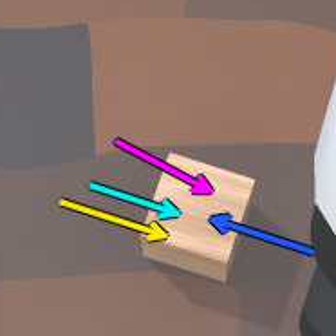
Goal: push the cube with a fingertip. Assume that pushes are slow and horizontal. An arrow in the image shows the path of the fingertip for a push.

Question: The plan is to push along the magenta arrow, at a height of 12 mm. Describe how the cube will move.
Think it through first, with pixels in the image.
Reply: The push goes from (116, 141) to (209, 190).
In the image, it goes mostly right.
The center of mass is at (198, 218).
The push's line passes above the center of mass.
Pushing right, above the center of mass, turns it clockwise.
Answer: It slides, and turns clockwise by about 35° (seen from above).
